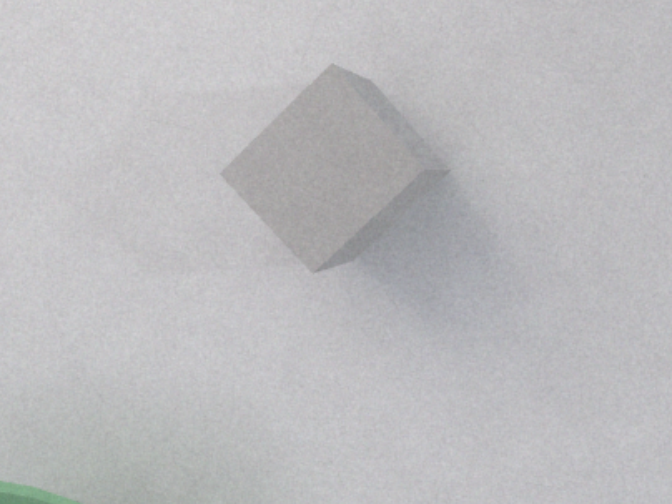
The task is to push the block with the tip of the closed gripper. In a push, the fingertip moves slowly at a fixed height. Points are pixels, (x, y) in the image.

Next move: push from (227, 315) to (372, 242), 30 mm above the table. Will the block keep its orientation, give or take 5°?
No
